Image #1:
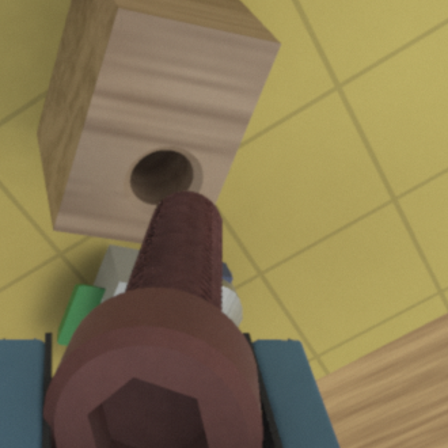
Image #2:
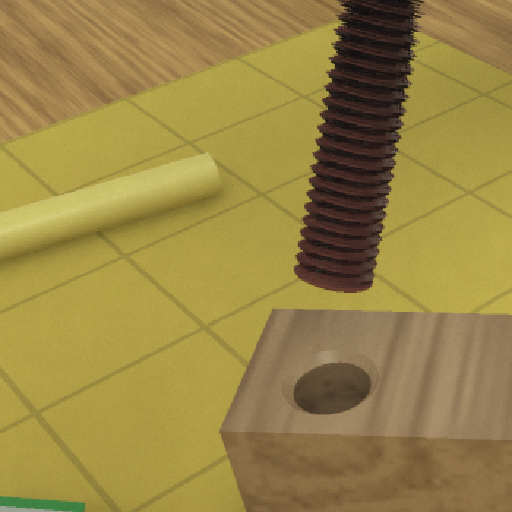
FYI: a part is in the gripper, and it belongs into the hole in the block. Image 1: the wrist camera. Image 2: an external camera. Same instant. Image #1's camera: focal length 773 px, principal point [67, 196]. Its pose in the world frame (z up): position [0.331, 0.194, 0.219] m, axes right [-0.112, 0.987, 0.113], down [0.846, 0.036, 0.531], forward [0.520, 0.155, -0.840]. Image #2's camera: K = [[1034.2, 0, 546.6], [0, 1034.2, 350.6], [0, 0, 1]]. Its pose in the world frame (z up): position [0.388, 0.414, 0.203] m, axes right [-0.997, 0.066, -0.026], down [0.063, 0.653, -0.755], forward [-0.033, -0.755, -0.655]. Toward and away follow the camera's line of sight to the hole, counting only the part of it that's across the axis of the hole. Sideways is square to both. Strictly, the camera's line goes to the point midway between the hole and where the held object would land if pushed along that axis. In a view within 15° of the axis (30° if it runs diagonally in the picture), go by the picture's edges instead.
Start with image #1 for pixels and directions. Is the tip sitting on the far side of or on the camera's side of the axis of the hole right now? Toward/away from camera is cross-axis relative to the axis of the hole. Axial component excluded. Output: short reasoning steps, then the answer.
Image #1: tip at [186, 224], hole at [163, 182]
Image #2: tip at [333, 279], hole at [330, 381]
Let g be the gap along the axis, d the offset away from image #1's camera, and s the offset to the right in image #1
s ≈ 1.1 mm
In image #1 it looks 10.5 mm out along the axis: 0.56 g + 0.83 d = 10.5
In image #2 it looks 19.6 mm out along the axis: 0.75 g - 0.19 d - 0.63 s = 19.6
Solving: g = 25.8 mm, d = -4.8 mm
So: Camera's side
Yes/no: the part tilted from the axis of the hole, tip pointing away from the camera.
Yes
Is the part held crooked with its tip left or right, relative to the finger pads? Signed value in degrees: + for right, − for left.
12
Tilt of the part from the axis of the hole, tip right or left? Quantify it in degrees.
Right, 8°
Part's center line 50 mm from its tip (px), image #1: [171, 305]
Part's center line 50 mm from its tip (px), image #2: [379, 22]
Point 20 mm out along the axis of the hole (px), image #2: [314, 307]
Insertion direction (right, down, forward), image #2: [0.03, 0.76, 0.66]
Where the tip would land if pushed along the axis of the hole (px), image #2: [352, 375]
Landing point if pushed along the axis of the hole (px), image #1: [161, 166]
